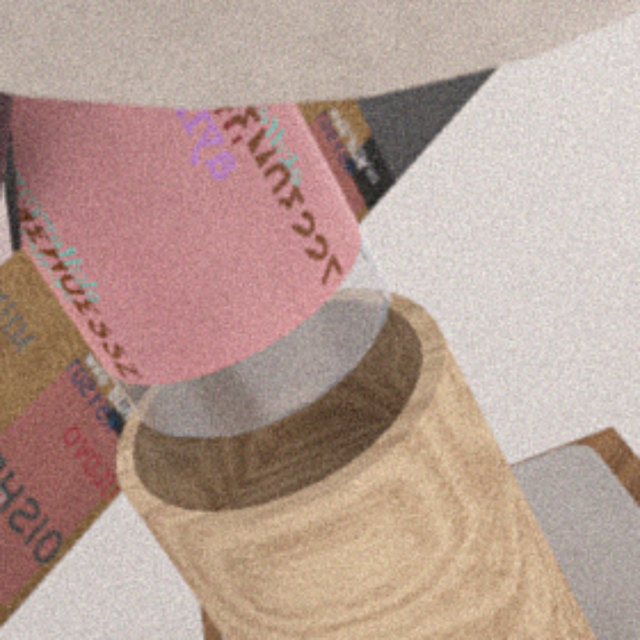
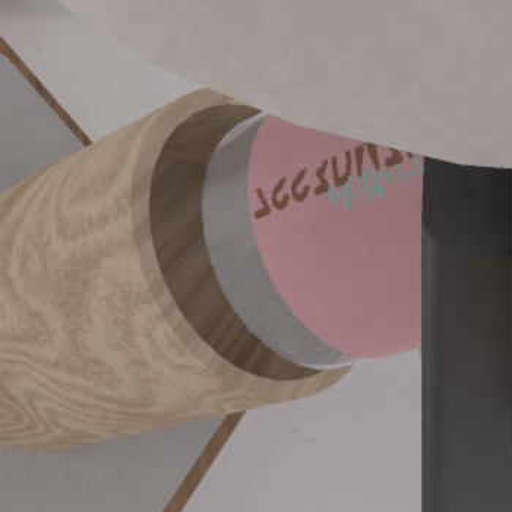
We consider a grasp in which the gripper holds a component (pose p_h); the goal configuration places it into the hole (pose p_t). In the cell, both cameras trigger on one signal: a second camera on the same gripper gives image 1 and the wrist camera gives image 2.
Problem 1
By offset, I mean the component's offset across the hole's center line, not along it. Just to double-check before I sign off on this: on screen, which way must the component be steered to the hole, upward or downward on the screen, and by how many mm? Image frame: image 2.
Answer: Upward, 1.8 mm
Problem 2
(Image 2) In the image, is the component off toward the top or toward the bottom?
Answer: Bottom
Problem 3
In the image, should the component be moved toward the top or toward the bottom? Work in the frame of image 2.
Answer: Top
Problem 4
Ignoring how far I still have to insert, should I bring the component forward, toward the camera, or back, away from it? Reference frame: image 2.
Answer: I should bring it back.
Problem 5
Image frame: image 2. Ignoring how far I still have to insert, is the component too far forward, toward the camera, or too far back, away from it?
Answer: It's too far forward.
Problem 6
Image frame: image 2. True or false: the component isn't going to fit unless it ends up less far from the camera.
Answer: False
